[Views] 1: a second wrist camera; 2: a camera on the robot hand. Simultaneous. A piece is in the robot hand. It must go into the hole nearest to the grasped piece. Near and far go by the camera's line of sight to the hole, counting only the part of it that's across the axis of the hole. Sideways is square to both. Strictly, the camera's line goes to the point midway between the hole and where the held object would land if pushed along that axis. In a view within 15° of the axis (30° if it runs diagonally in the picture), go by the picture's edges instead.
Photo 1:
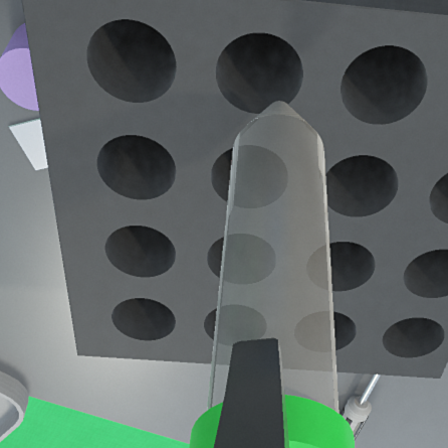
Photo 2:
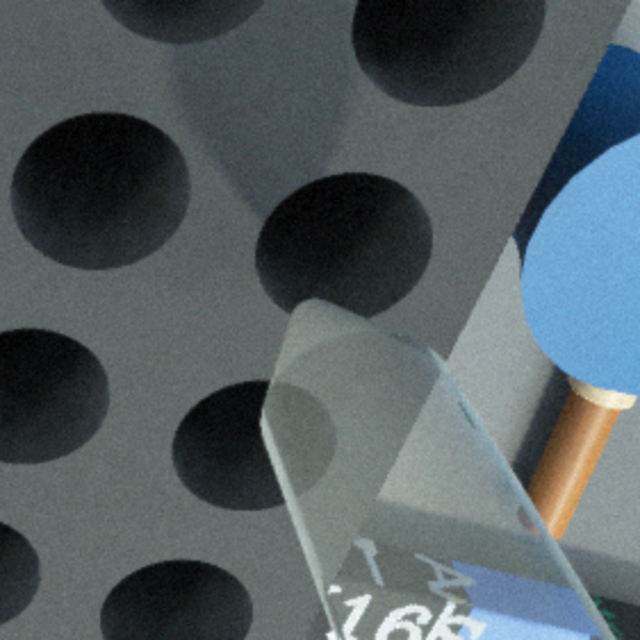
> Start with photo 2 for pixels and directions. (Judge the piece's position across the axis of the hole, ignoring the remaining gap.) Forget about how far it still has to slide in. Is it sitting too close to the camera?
No
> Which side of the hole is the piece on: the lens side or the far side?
the far side
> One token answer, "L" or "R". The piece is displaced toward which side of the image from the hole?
L
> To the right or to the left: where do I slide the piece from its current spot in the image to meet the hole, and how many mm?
To the right, 7.4 mm
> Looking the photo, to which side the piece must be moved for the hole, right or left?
Right
